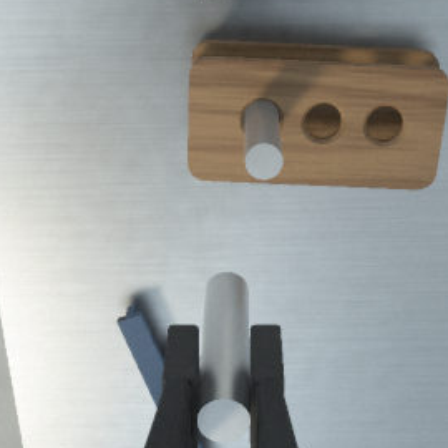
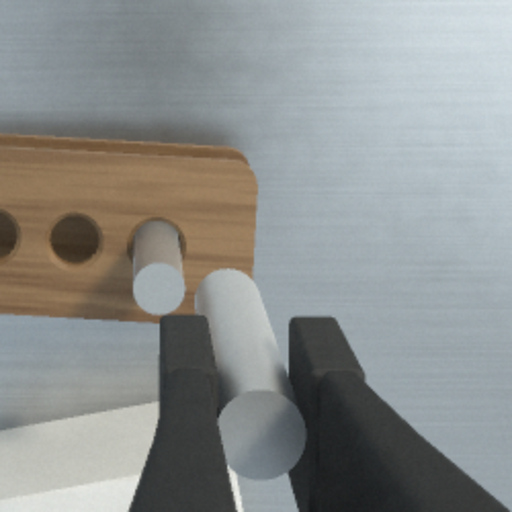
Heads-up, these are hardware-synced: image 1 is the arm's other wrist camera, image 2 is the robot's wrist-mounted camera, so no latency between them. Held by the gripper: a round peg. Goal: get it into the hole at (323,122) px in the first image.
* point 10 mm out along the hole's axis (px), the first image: (326, 135)
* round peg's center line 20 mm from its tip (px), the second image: (239, 350)
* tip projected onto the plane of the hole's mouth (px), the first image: (229, 159)
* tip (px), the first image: (226, 291)
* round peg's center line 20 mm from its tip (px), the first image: (225, 342)
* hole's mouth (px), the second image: (74, 241)
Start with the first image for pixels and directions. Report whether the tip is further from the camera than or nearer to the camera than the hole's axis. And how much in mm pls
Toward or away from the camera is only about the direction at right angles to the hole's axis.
further, 7 mm
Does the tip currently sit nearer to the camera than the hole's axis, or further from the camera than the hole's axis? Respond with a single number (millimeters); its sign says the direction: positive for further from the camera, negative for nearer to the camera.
+7
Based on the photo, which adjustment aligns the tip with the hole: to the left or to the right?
right
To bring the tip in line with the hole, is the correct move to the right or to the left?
right
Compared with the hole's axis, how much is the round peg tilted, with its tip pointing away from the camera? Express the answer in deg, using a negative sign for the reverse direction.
0
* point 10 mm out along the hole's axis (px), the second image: (71, 254)
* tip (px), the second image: (227, 301)
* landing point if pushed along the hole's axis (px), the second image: (200, 192)
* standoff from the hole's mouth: 74 mm
